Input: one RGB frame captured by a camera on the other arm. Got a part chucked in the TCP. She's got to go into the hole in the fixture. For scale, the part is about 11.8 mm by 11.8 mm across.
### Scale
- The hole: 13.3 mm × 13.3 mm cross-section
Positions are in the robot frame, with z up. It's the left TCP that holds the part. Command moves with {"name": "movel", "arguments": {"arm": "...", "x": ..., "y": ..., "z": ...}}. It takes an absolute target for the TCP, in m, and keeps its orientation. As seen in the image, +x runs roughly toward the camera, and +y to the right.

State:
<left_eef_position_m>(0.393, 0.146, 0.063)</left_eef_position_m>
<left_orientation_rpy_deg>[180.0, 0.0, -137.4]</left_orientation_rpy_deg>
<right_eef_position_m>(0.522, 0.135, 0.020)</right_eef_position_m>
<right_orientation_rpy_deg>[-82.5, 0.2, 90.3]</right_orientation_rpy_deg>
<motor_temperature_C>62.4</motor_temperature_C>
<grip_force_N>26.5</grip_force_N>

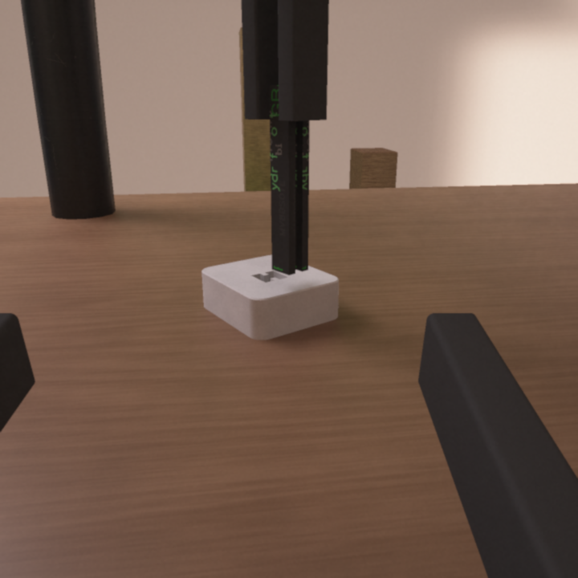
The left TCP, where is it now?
(0.393, 0.146, 0.063)

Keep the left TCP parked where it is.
{"name": "movel", "arguments": {"arm": "left", "x": 0.393, "y": 0.146, "z": 0.063}}
